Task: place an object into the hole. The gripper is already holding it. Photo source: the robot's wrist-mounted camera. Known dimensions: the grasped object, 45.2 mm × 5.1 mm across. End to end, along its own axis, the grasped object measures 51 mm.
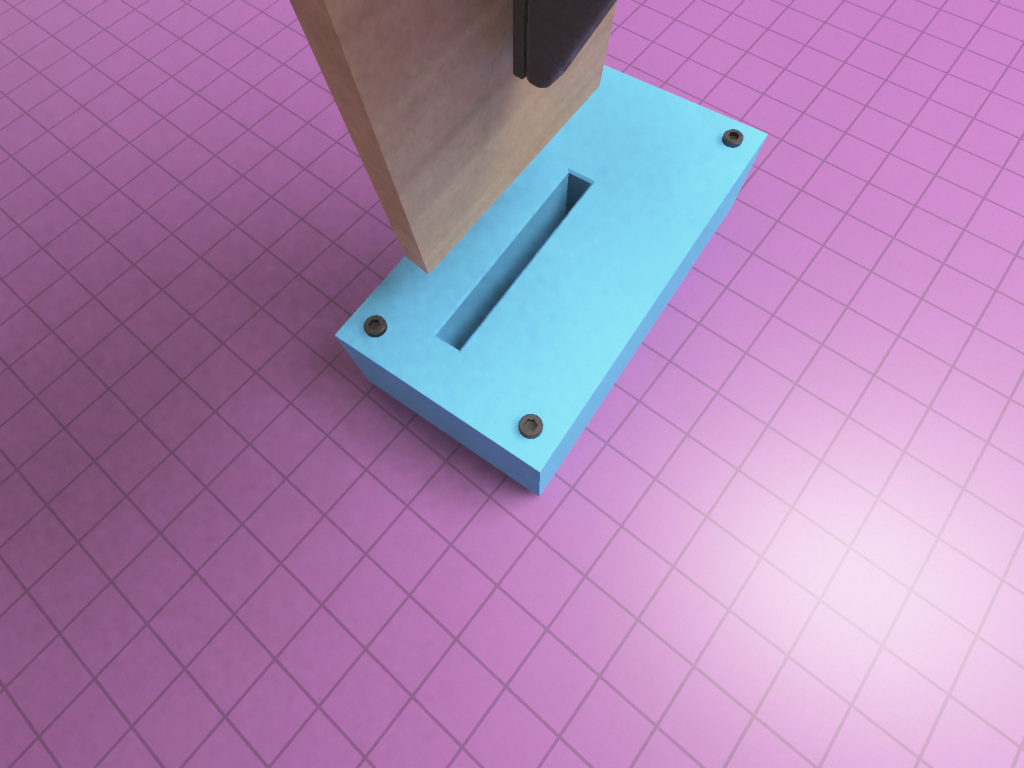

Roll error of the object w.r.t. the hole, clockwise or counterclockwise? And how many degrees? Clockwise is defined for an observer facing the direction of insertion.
Clockwise, 5°
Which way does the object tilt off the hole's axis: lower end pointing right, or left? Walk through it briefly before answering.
Lower end at (505,168)
20 mm back along its center line: (503,78)
If it were straight, that would be at (498,58)
The difference has a component of 4.2 px right
At about 7.53 px/mm, that's 4.2 / 7.53 = 0.6 mm
Its back end leans asin(0.6 / 20) = 2° that way, so its lower end points left
Final answer: Left
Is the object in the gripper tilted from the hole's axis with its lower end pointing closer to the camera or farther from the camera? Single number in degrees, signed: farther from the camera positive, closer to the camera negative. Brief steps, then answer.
Lower end at (505,168)
20 mm back along its center line: (503,78)
If it were straight, that would be at (498,58)
The difference has a component of 18.1 px closer to the camera
At about 5.29 px/mm, that's 18.1 / 5.29 = 3.4 mm
Its back end leans asin(3.4 / 20) = 10° that way, so its lower end points farther from the camera
Final answer: 10
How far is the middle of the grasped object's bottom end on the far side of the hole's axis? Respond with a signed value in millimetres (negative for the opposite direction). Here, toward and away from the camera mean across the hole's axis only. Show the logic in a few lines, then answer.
Lower end at (505,168), hole at (517,253)
Gap along the axis ≈ 17.6 mm
Pushed straight in, it lands at (510,234)
Its miss has a component of 20.0 px farther from the camera
Scale that way ≈ 4.23 px/mm
Offset = 20.0 / 4.23 = 4.7 mm
Final answer: 4.7
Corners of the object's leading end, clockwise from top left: (576,71), (599,87), (428,275), (405,256)
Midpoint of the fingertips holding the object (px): (503,52)
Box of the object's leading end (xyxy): [405, 71, 599, 275]
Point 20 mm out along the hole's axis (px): (513,180)
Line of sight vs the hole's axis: 35°
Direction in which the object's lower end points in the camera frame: [0.01, 0.22, 0.97]
